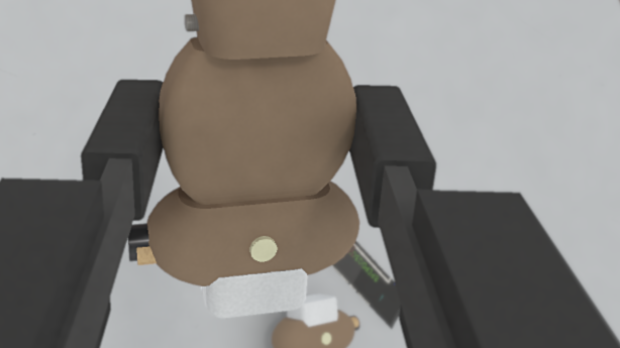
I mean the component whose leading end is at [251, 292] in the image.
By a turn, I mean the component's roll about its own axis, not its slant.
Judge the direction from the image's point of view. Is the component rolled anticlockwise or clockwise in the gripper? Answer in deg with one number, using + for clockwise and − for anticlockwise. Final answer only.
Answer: -13.0
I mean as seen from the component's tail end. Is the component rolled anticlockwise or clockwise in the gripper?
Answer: Anticlockwise
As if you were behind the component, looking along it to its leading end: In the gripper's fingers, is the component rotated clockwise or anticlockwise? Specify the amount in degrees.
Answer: 13.0° anticlockwise
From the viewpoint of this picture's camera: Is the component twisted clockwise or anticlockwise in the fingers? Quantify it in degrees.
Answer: 13.0° anticlockwise
